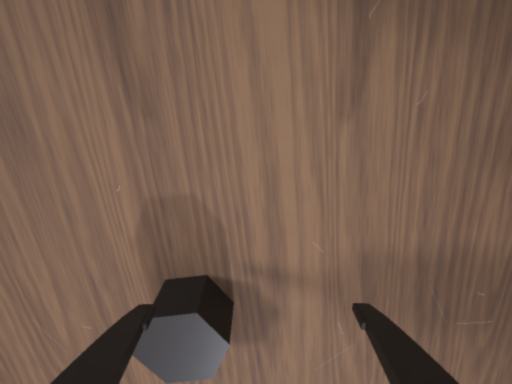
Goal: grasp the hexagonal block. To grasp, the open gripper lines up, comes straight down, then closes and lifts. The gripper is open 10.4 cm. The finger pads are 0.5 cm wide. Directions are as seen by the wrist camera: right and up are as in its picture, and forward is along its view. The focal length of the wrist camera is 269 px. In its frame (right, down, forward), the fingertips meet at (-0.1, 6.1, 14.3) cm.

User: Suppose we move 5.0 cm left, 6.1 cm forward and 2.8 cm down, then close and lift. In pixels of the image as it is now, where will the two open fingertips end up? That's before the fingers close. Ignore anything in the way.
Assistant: (120, 309) and (257, 309)

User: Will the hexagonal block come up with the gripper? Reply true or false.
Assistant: true
